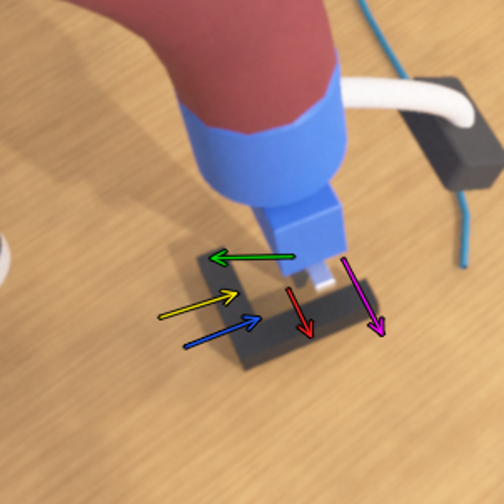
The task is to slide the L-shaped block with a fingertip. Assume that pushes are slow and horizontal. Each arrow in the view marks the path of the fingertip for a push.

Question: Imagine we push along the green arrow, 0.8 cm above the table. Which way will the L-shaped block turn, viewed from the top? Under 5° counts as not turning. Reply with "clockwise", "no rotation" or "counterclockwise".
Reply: counterclockwise
